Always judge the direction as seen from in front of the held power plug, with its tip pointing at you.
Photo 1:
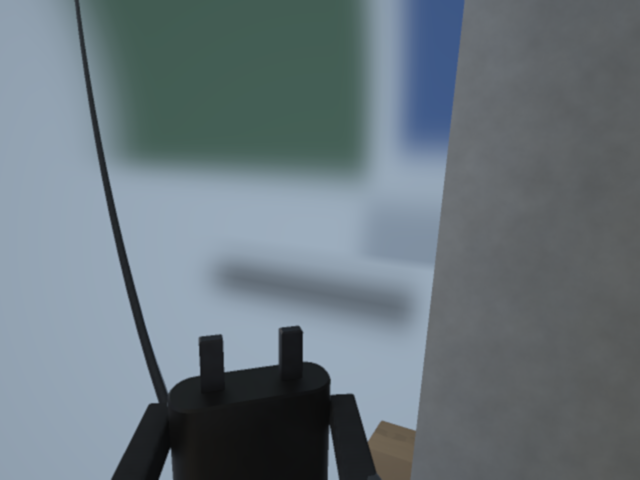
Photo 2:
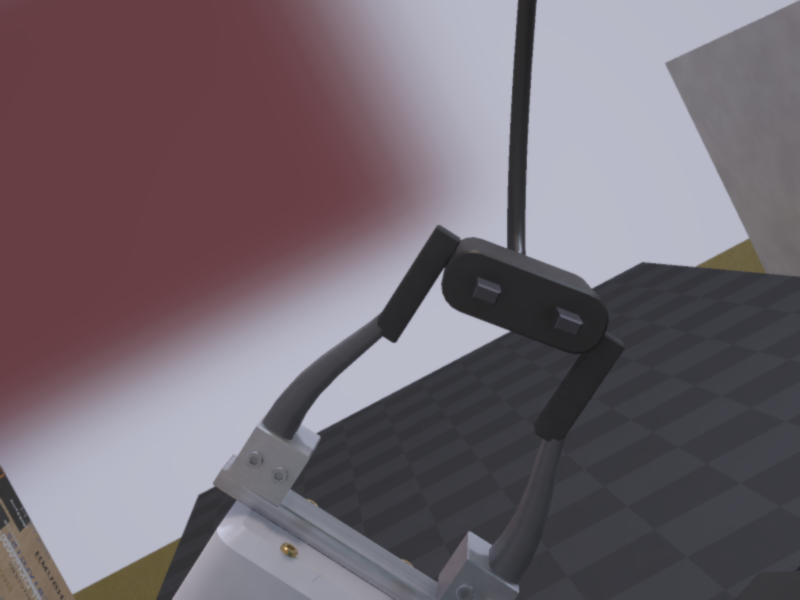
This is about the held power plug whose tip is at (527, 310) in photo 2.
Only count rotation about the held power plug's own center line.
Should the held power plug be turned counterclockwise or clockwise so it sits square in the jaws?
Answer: clockwise
